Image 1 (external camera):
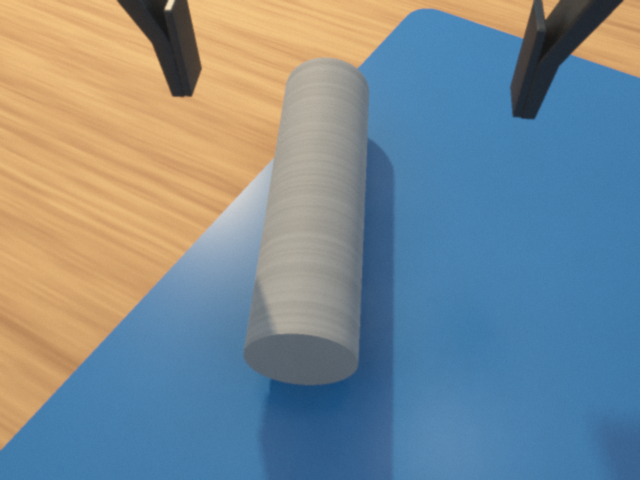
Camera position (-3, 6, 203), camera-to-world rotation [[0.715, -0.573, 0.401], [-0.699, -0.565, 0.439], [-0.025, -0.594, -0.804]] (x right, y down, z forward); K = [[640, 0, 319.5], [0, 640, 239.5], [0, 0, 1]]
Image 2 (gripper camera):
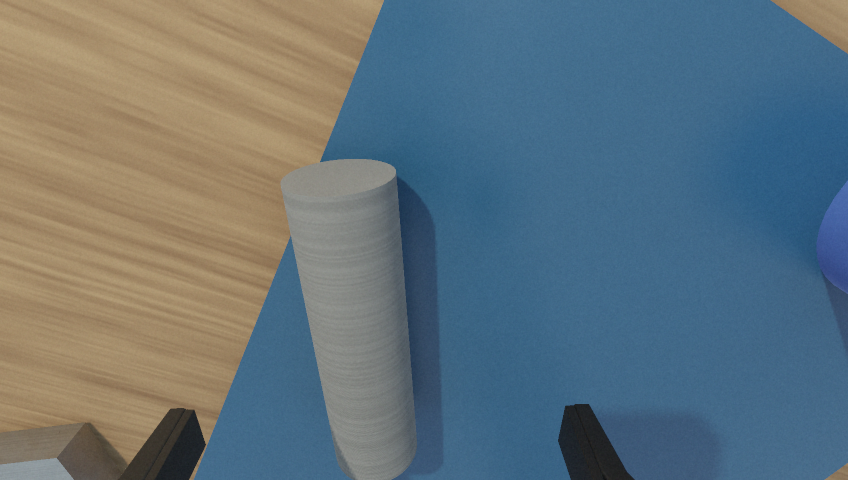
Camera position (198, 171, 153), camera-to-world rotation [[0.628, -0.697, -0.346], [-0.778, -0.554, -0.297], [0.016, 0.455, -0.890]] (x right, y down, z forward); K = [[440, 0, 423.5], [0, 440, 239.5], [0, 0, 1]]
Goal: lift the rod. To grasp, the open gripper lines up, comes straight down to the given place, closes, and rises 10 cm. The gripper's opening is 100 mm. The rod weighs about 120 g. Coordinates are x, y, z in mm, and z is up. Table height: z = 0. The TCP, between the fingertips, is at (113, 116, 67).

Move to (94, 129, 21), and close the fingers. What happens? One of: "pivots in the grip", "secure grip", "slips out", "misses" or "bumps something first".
secure grip
